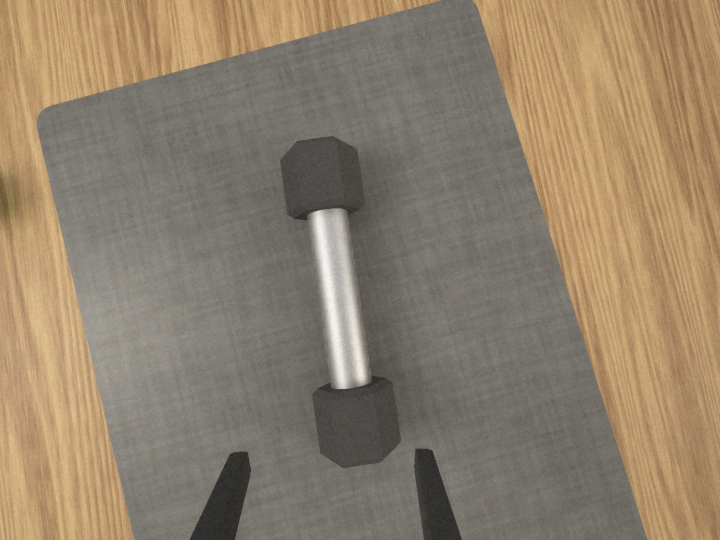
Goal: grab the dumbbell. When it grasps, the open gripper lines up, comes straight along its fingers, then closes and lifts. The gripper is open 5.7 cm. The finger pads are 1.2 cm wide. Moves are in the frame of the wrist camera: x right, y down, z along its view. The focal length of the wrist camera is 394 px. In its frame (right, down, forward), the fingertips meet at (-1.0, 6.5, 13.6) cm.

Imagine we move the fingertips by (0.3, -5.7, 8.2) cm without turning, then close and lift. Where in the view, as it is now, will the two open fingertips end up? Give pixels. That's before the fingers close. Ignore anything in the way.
(296, 285) and (399, 283)

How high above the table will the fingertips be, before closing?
3.3 cm

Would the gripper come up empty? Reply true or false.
true

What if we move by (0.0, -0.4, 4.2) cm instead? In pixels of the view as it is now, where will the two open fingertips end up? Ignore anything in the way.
(275, 406) and (401, 404)

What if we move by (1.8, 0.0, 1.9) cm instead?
(308, 438) and (453, 435)

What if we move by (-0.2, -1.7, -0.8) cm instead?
(237, 420) and (413, 417)

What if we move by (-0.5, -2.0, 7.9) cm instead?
(281, 354) and (386, 353)

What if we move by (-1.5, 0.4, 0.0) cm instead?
(206, 473) and (371, 471)

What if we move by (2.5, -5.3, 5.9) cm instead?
(334, 295) and (448, 294)
